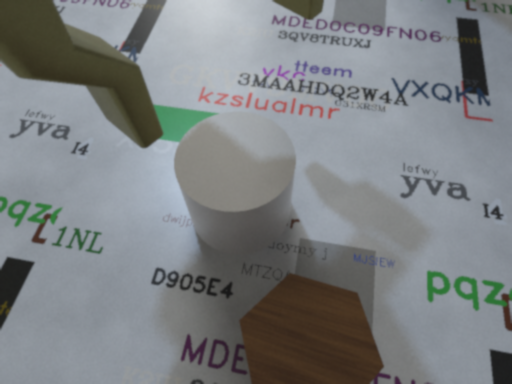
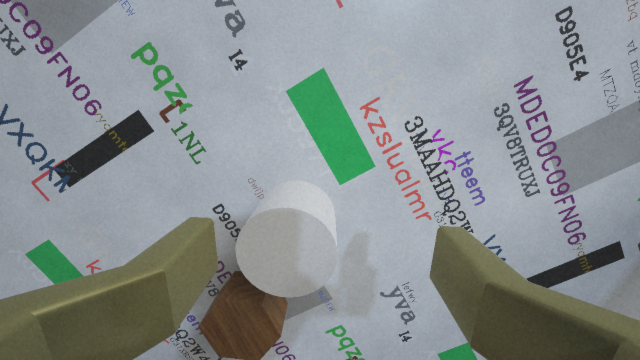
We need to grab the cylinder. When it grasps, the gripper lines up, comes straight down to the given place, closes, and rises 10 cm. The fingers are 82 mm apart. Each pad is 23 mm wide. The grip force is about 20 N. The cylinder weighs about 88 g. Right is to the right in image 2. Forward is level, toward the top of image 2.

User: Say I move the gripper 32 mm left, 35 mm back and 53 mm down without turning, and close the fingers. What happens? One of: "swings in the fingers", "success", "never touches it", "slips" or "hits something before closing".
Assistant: success
